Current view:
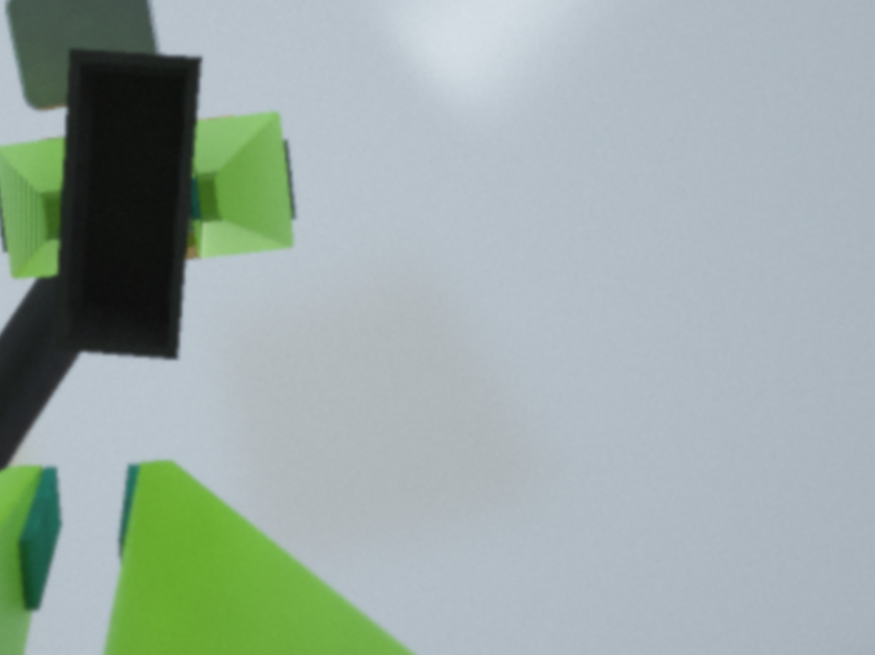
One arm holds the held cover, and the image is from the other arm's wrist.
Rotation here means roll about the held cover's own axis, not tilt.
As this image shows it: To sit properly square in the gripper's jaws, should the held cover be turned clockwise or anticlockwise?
Anticlockwise
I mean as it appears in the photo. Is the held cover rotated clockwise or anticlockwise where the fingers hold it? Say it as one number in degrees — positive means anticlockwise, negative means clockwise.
-11
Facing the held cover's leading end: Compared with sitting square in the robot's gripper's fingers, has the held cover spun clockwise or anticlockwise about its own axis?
Clockwise
